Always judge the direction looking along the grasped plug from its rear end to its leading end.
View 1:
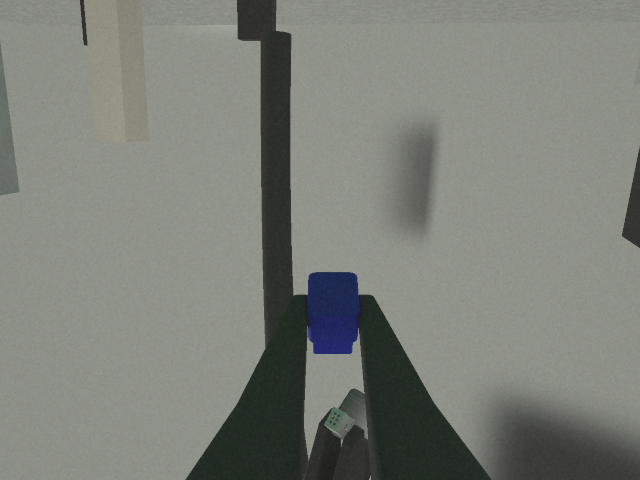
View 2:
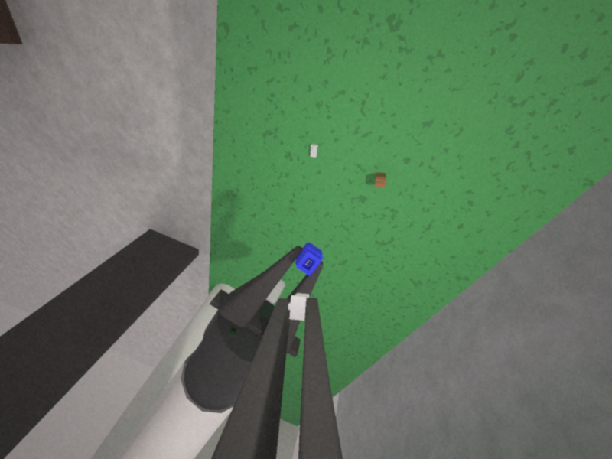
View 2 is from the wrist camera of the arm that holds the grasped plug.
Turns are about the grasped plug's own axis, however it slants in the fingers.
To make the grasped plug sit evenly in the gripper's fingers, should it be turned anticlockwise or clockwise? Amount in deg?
Anticlockwise, 6 degrees
